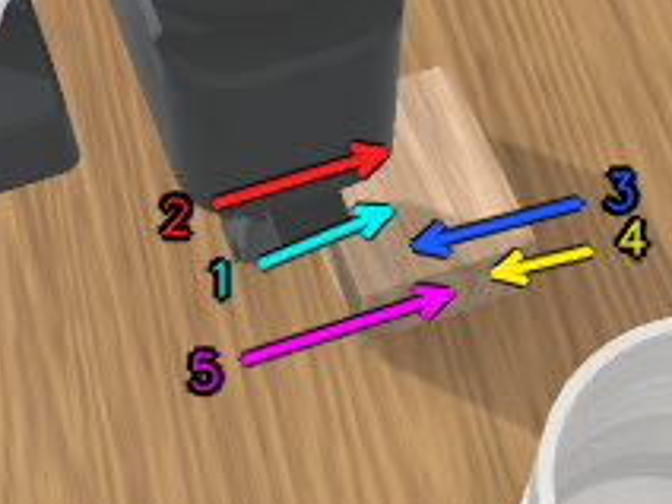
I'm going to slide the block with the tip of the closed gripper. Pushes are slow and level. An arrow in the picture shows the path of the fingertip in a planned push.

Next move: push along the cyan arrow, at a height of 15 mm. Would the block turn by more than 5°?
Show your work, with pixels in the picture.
The push goes from [261, 263] to [385, 212].
In the picture, it goes mostly right.
The center of mass is at [404, 201].
The push's line passes through the center of mass.
Pushing right, through the center of mass, slides it with almost no turn.
Answer: No.
